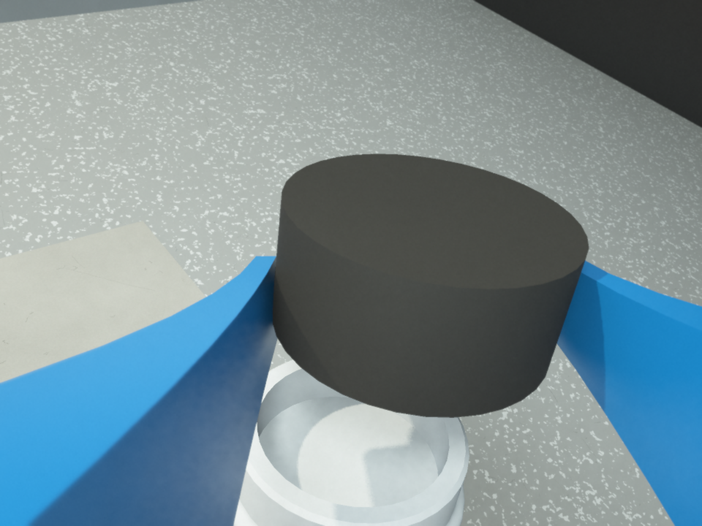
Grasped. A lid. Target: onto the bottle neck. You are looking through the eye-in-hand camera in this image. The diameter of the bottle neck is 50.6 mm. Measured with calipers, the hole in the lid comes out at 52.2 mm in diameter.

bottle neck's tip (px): (354, 425)
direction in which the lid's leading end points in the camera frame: [-0.13, 0.87, 0.48]
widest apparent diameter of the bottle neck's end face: 228 px
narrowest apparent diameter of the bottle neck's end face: 166 px
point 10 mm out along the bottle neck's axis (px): (360, 391)
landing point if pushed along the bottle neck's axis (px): (388, 415)
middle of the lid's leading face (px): (410, 322)

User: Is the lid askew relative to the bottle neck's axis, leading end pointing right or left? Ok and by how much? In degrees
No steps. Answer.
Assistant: 1° right

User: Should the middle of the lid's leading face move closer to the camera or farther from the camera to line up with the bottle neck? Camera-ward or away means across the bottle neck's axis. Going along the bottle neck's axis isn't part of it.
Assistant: closer

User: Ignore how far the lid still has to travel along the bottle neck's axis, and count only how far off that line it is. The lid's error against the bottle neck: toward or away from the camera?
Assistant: Away
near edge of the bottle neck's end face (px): (330, 518)

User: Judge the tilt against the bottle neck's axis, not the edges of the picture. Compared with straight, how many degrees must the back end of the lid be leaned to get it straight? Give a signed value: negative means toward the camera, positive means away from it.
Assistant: -3°
